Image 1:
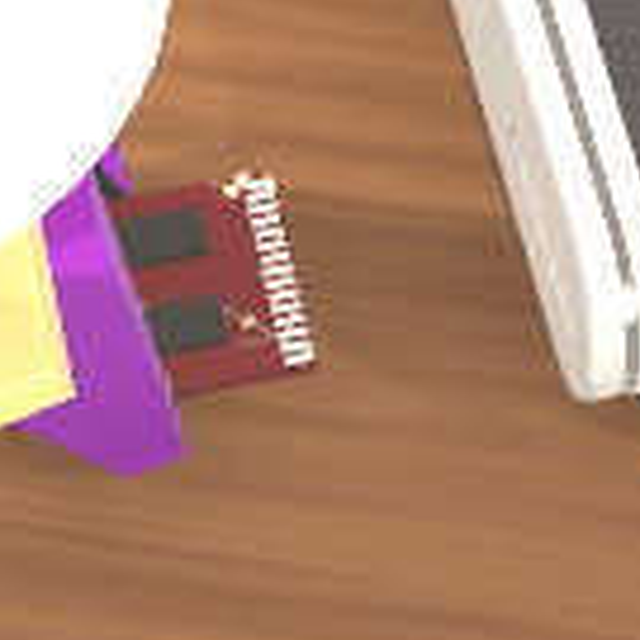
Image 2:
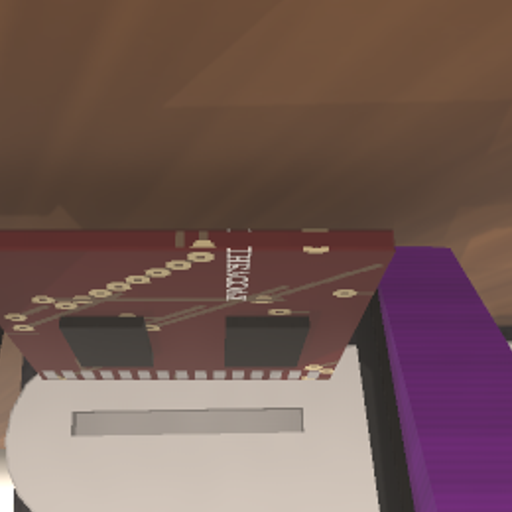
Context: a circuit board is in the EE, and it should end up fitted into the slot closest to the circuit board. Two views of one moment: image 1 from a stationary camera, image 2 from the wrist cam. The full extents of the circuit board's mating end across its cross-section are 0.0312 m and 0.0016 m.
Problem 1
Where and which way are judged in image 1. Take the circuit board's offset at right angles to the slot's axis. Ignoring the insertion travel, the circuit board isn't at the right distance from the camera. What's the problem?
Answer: It's too far from the camera.
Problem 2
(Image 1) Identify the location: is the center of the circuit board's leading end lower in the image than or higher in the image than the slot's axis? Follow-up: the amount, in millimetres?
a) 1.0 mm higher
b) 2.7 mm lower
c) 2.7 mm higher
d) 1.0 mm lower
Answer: d
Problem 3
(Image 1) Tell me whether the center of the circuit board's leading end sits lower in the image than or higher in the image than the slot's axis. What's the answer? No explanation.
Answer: lower
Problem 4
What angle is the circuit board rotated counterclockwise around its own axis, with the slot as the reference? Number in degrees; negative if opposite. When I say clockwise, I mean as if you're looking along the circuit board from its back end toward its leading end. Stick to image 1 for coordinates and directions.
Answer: -1
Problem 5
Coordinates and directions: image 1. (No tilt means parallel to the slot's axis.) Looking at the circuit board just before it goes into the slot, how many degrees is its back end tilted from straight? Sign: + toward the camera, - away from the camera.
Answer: -6°
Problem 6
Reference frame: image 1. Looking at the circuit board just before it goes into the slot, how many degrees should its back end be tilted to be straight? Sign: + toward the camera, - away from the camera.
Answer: +6°
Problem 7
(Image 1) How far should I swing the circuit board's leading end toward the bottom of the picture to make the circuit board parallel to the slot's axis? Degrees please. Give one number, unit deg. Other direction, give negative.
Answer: 3
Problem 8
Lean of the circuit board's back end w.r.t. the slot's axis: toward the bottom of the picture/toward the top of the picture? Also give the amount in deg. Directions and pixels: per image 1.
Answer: 3° down
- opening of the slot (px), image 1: [540, 227]
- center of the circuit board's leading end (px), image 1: [295, 268]
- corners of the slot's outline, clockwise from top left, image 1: [511, 119], [572, 321], [570, 338], [509, 137]
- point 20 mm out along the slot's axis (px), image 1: [383, 248]
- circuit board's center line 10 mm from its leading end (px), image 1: [216, 283]
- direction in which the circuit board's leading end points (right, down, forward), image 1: [0.98, -0.19, 0.05]
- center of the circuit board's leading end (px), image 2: [186, 372]
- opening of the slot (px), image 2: [187, 421]
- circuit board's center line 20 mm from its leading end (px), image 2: [179, 319]
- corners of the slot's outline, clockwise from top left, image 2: [71, 411], [302, 407], [303, 432], [70, 436]
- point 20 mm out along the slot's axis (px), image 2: [179, 411]
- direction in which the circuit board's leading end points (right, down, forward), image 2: [0.00, 0.46, 0.89]
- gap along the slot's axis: 30.8 mm
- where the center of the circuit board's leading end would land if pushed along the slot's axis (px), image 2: [197, 397]
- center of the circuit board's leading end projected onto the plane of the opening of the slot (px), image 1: [535, 235]
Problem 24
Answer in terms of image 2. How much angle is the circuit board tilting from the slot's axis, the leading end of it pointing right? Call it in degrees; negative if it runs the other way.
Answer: -1
